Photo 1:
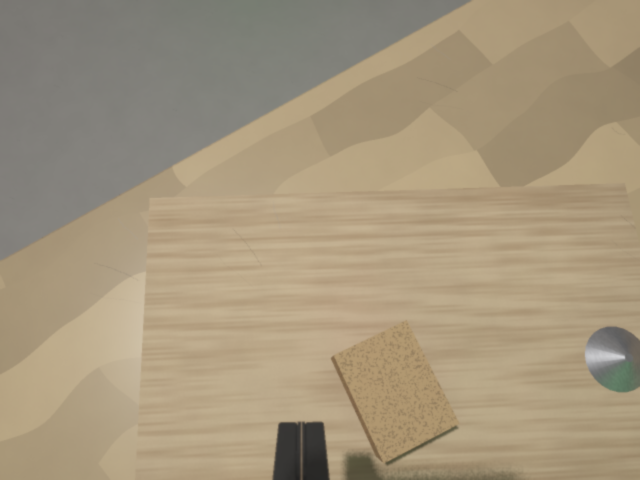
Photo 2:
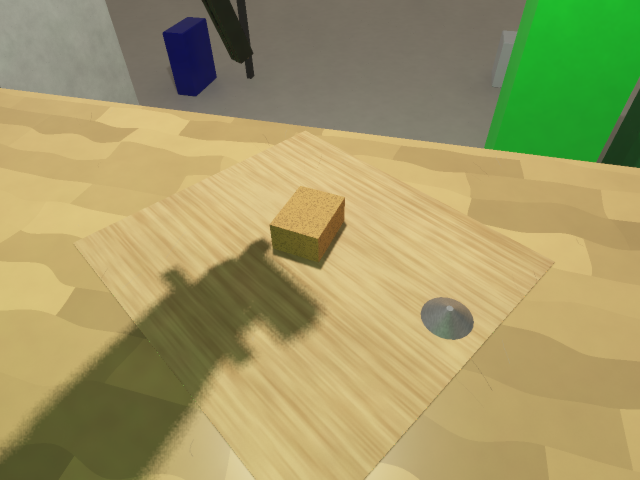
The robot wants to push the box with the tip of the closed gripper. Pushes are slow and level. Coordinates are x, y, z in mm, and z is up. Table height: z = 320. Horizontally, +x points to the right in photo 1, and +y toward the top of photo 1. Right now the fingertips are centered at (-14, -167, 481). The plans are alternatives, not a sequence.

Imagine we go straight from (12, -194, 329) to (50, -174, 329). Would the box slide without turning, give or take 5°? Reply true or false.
false

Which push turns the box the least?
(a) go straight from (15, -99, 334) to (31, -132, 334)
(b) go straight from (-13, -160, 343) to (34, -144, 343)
(a)

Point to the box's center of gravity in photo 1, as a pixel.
(391, 388)

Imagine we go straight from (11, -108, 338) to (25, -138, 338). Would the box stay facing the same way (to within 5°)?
No.

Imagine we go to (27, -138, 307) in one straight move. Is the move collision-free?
No

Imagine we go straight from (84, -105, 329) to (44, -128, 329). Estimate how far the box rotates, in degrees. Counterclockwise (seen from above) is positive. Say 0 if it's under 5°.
17

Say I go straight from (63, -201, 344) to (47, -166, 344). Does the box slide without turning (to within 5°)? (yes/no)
yes

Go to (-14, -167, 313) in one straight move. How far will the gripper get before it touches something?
About 160 mm

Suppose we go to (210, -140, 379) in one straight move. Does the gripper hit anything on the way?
No

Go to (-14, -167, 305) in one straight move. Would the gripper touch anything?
Yes
